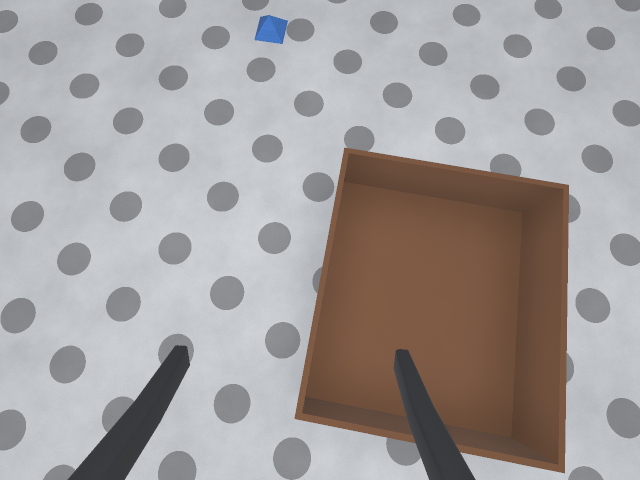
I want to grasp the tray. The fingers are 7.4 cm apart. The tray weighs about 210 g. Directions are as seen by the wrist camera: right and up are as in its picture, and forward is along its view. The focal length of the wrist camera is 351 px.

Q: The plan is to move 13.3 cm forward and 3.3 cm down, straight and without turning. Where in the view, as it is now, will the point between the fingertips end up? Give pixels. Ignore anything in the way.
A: [306, 342]

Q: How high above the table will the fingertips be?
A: 2.1 cm

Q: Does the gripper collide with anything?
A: No.

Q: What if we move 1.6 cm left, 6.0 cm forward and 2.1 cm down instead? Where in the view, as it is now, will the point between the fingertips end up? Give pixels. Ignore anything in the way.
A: [269, 359]
